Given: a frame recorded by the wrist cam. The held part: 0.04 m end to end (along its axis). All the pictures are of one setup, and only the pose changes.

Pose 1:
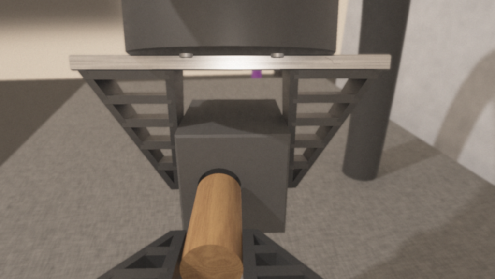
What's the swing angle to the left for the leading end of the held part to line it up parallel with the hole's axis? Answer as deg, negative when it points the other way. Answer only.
0
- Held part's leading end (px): (219, 193)

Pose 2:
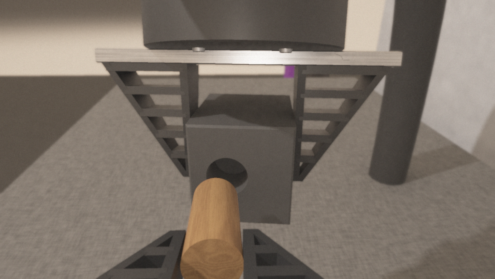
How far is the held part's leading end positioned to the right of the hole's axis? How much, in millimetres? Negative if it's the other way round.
-2.0
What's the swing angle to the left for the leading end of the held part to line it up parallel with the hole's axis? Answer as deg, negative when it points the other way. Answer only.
-7
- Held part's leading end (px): (215, 198)
